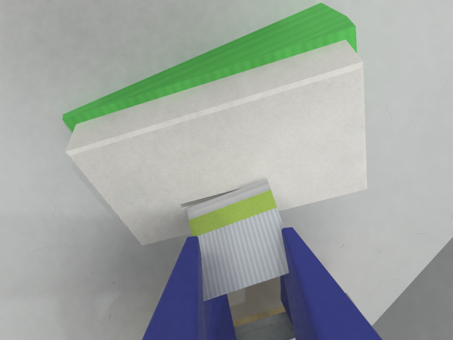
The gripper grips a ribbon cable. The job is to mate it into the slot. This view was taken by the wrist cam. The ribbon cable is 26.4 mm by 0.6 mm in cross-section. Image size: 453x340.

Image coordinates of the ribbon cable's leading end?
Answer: [226, 194]
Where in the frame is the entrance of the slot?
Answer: [222, 195]
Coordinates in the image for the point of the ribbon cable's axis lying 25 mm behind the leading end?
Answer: [246, 273]
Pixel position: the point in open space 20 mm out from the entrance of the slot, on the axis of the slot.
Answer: [227, 250]
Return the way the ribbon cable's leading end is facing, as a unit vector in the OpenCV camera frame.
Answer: [-0.21, -0.79, 0.57]
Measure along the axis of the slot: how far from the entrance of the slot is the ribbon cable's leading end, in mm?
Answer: 1 mm
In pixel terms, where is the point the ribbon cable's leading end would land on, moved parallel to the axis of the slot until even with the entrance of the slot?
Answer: [226, 191]
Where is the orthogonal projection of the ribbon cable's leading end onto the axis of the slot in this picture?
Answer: [223, 199]
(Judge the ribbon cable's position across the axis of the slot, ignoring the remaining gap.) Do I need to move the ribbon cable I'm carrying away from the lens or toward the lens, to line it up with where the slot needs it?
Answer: I need to move it away from the lens.
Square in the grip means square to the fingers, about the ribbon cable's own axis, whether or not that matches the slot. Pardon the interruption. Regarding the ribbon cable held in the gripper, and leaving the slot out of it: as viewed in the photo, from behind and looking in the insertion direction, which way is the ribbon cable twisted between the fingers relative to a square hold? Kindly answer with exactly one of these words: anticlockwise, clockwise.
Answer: anticlockwise
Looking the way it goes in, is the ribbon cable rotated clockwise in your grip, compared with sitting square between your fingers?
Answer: No
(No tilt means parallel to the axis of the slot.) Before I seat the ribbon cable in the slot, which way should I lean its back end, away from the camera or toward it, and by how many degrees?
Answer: Toward the camera, by 11 degrees.
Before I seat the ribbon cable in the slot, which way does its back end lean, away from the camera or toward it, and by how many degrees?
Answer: Away from the camera, by 11 degrees.
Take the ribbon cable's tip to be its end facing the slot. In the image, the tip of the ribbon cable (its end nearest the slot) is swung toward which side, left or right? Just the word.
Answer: left
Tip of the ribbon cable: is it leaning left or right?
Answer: Left.
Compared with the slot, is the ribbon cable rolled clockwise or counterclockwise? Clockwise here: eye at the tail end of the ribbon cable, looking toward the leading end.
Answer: counterclockwise
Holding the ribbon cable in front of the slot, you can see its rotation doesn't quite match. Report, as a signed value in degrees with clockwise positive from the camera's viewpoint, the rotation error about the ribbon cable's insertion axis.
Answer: -5 degrees
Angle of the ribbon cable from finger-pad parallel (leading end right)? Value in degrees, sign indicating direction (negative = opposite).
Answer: -7
